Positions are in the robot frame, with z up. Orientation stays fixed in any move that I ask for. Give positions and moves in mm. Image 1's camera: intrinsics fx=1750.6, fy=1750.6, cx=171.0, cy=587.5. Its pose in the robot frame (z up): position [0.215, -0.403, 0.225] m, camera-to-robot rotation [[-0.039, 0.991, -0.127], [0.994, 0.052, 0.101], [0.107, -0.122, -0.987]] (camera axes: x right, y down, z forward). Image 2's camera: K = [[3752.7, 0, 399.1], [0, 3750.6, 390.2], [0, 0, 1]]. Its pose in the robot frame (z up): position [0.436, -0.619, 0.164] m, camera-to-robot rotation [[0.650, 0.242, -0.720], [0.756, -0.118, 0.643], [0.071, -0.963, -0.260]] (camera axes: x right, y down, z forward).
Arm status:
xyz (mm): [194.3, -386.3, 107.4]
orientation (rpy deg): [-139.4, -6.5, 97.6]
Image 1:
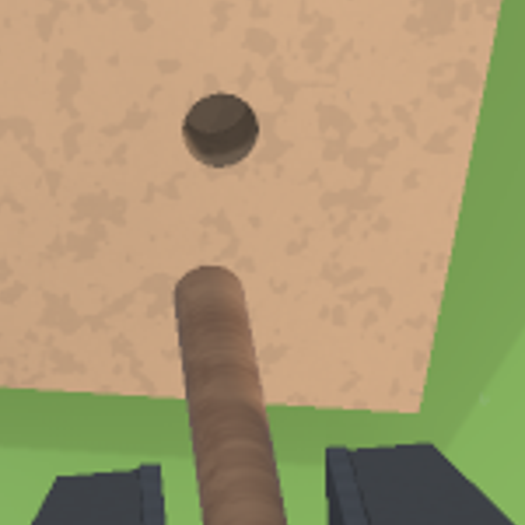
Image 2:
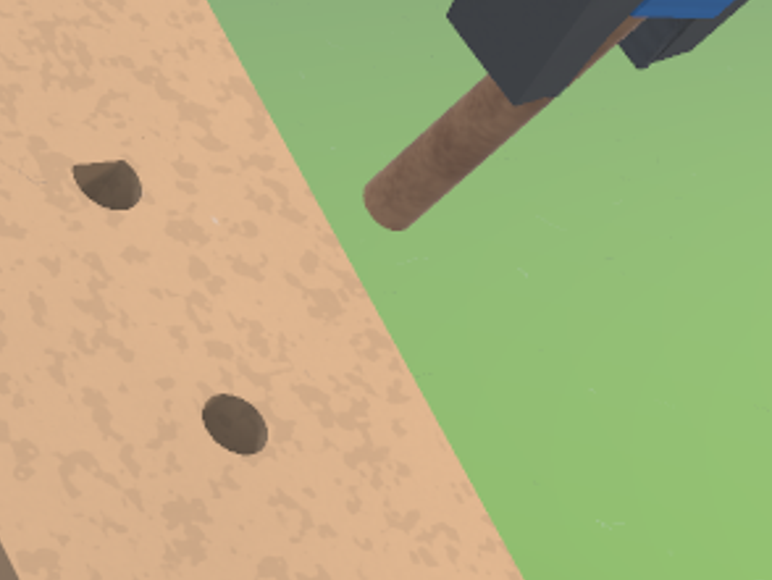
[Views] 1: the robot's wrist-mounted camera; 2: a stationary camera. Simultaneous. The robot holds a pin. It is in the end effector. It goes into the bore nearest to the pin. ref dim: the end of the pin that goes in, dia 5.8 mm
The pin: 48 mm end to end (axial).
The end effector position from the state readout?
[194.3, -386.3, 107.4]
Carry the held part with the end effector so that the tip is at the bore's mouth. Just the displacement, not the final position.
[-25.9, 4.0, -29.1]
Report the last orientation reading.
[-139.4, -6.5, 97.6]
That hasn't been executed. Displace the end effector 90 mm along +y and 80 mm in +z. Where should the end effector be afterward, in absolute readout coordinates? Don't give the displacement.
[194.3, -296.3, 187.4]
